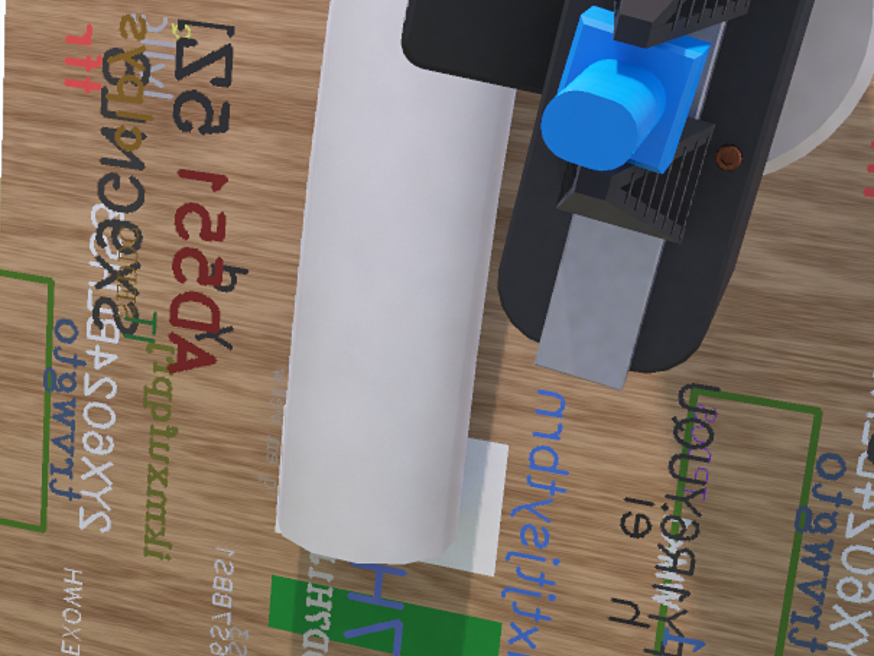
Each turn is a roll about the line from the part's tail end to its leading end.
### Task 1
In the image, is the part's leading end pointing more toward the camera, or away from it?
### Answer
toward
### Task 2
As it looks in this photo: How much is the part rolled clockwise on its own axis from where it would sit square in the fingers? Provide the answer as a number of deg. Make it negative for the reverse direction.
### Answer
3
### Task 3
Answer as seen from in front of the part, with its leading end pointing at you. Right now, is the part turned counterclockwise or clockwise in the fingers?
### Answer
clockwise
